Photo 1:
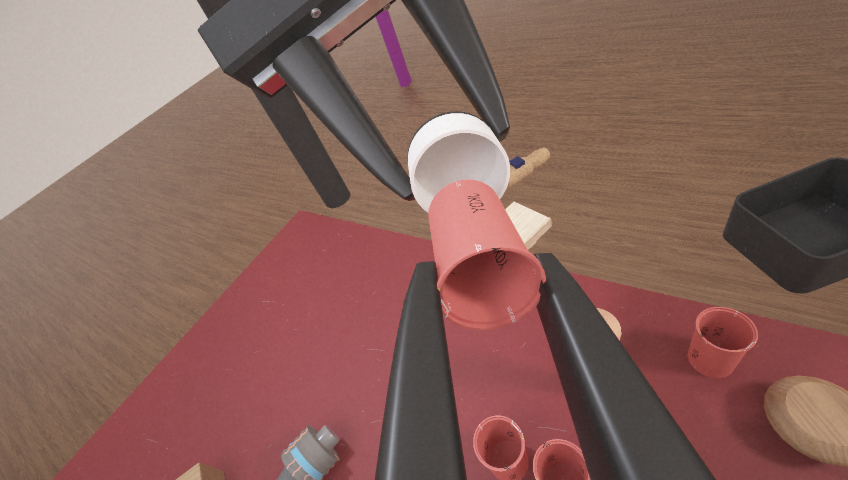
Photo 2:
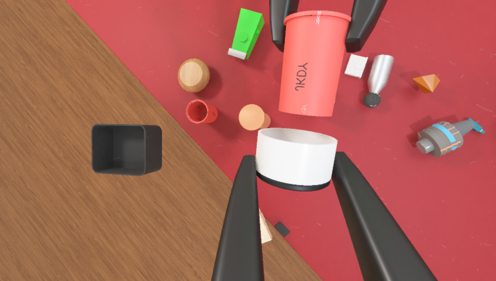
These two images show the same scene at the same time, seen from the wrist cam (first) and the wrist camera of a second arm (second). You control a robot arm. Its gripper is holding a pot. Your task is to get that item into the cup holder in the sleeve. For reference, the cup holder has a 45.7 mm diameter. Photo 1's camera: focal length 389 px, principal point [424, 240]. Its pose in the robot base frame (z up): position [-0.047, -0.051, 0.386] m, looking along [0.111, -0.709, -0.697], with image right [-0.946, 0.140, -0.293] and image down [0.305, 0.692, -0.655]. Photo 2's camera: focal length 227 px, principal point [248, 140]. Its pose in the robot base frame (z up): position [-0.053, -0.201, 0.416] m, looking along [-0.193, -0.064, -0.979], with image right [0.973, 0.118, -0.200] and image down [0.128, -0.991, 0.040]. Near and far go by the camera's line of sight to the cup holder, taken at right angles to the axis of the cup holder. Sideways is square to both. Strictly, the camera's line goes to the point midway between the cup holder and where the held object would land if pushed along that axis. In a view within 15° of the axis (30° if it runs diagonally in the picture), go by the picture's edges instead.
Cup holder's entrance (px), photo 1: [460, 178]
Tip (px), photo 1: [464, 212]
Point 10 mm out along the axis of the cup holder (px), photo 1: [464, 188]
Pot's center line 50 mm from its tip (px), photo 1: [488, 282]
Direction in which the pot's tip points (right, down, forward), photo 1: [-0.09, -0.58, 0.81]
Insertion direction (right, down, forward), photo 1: [-0.09, -0.58, 0.81]
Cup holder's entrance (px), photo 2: [296, 135]
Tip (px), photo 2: [304, 112]
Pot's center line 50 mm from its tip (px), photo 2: [316, 31]
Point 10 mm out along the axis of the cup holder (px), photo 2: [298, 119]
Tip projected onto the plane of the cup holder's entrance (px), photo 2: [301, 133]
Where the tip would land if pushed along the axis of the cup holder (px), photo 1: [459, 198]
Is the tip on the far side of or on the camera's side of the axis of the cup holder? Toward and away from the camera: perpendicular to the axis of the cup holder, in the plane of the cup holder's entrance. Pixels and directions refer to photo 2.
Far side
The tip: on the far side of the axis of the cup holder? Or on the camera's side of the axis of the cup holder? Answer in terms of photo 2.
Far side
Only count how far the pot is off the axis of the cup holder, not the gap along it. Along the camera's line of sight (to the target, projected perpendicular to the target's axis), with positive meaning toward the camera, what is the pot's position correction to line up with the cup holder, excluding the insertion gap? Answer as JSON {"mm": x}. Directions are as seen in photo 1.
{"mm": 10}
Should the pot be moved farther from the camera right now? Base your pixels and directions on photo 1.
No
